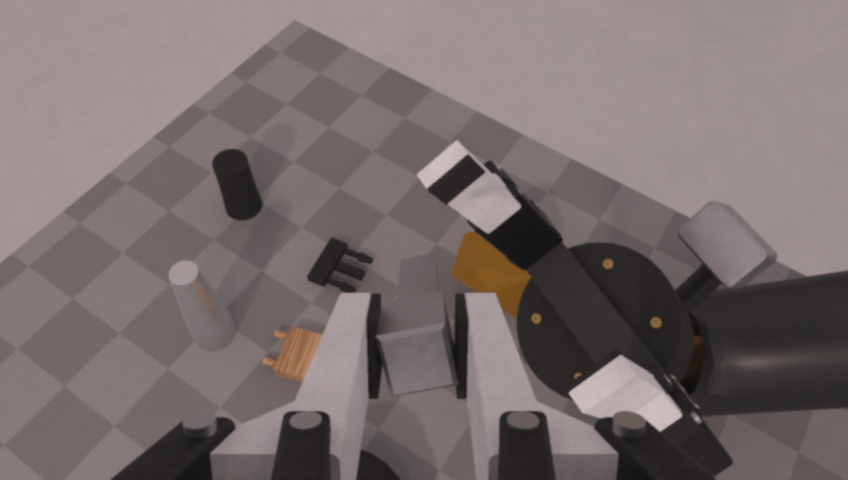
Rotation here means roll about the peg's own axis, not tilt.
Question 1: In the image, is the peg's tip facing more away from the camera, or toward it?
away
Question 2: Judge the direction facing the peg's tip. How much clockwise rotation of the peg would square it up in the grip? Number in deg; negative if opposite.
-12
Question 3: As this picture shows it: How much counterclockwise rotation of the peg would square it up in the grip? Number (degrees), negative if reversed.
-12
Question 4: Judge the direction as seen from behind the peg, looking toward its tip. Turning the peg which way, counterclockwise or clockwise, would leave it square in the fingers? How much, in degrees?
clockwise, 12°
